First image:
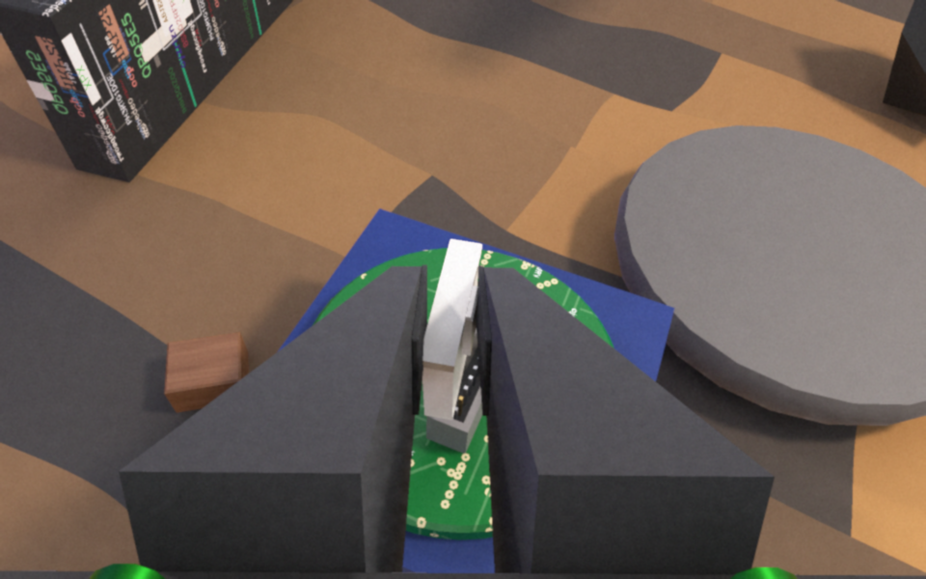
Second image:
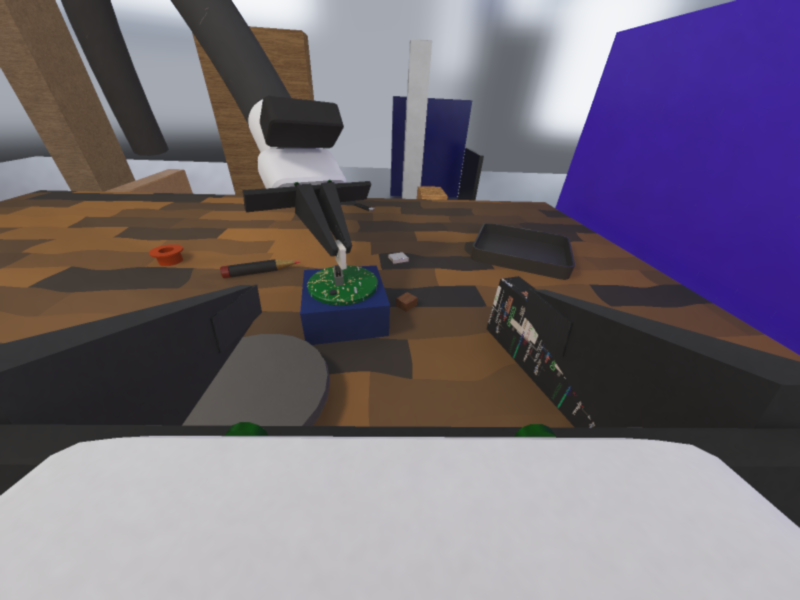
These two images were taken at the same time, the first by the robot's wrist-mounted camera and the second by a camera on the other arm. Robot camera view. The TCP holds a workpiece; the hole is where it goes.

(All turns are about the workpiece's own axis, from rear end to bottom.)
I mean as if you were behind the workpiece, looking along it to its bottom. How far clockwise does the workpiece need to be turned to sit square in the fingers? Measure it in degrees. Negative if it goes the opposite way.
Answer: -11

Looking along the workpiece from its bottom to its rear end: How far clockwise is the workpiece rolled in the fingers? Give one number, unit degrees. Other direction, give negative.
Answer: -11

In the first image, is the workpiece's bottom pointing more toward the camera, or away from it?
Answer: away
